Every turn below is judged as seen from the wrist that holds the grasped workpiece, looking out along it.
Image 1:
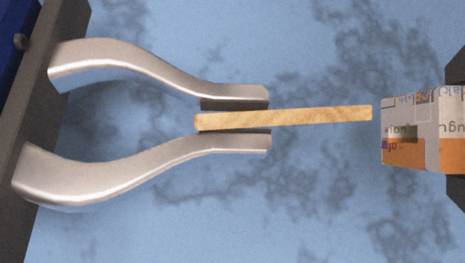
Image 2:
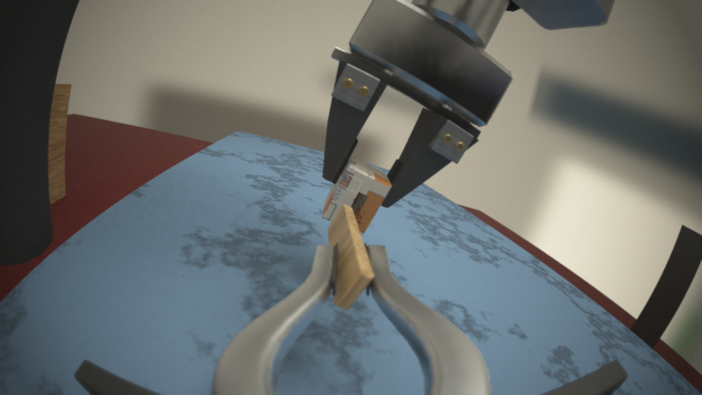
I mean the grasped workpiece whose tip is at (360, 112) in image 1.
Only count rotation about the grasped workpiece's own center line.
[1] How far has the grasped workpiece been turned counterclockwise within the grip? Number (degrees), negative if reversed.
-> -32

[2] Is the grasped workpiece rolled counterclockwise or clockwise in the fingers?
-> clockwise
